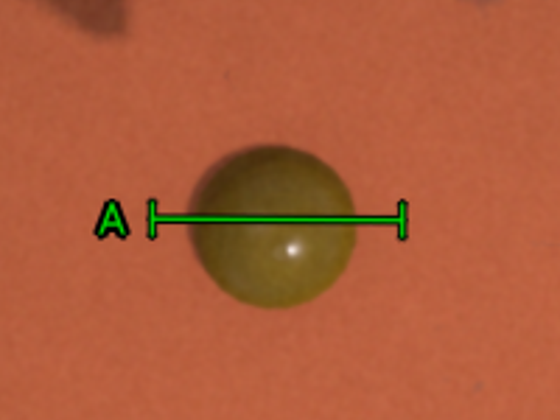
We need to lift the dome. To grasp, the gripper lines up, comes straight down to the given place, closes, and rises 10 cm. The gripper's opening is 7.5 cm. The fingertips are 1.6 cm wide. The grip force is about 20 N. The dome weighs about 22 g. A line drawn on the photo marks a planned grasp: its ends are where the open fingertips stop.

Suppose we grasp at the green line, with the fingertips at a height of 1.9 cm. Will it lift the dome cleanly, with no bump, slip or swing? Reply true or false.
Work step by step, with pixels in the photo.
Open fingertips: [152, 218] and [402, 220]
Way in: clear.
The fingers overlap it by 0.7 cm from their tips.
They meet a corner or a slope.
That's too steep for friction to hold.
Answer: false
